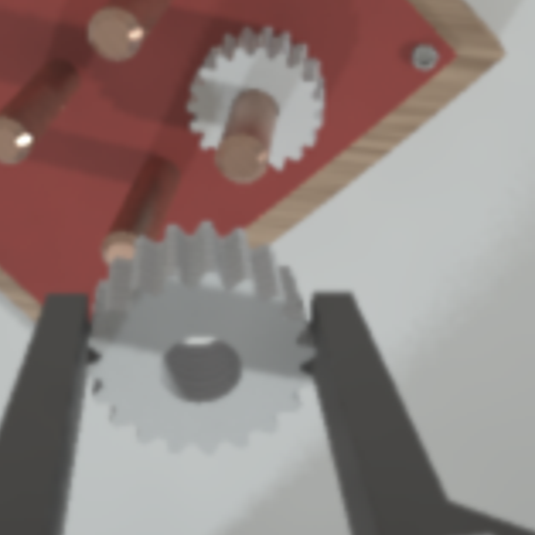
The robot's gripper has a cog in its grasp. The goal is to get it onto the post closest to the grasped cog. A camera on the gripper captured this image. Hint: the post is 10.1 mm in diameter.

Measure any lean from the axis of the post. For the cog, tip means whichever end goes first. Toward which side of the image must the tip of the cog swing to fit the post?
Right
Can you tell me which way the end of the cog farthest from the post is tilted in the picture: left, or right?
Right
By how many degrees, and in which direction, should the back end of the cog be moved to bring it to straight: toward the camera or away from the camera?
7°, away from the camera
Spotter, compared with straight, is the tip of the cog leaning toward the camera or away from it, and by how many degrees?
Away from the camera, 7°
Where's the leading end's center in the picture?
(198, 313)
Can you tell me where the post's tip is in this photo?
(240, 162)
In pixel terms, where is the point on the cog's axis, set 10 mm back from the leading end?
(199, 354)
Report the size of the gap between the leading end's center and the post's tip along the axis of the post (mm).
47.0 mm
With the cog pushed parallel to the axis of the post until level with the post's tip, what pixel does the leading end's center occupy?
(240, 162)
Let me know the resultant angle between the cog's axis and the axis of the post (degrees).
12 degrees
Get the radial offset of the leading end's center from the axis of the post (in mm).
0.0 mm
